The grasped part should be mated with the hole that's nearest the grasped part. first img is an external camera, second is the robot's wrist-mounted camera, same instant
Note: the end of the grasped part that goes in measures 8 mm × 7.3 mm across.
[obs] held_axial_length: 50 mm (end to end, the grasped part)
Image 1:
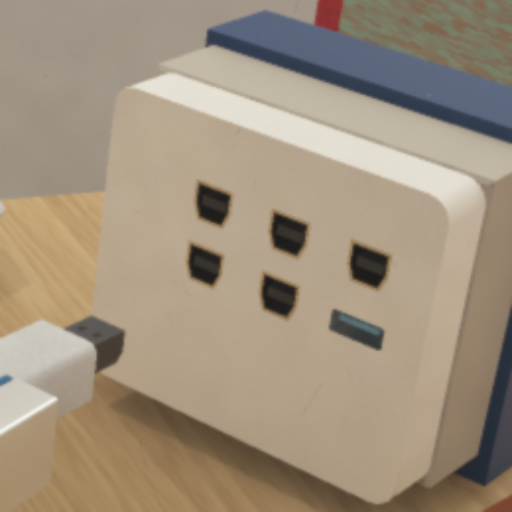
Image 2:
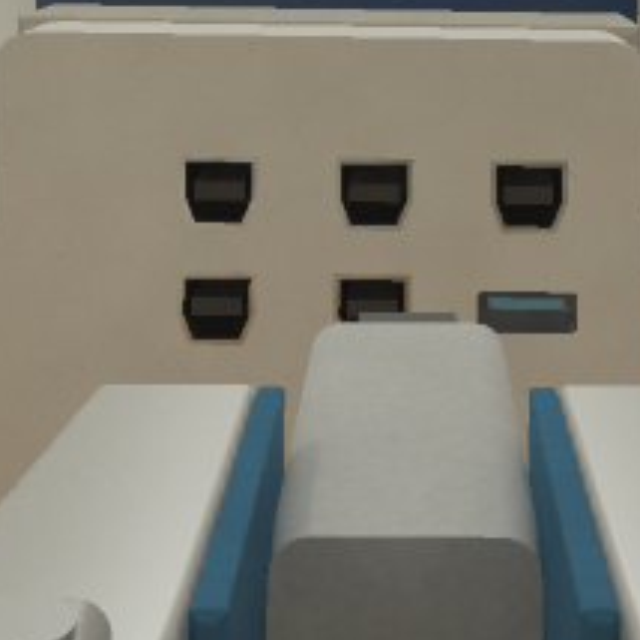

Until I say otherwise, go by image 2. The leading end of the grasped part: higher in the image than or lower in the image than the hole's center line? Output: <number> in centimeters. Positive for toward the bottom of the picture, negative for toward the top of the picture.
0.03

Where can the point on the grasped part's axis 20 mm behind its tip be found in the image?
[406, 442]

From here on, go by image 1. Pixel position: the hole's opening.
[288, 235]

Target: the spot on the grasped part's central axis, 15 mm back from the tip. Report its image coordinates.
[54, 365]

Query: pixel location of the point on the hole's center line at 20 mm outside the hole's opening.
[232, 261]

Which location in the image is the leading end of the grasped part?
[107, 340]

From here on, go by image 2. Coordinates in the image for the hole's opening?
[374, 194]

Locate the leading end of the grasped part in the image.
[407, 355]

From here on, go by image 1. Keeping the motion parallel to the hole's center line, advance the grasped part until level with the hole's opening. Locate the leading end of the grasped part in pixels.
[305, 242]

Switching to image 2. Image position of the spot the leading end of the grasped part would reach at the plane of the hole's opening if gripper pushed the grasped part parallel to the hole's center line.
[409, 196]

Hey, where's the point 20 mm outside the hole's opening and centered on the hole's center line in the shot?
[369, 229]

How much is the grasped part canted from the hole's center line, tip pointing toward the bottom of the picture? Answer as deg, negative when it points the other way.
0

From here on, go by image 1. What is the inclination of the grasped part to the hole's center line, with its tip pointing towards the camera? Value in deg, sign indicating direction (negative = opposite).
0
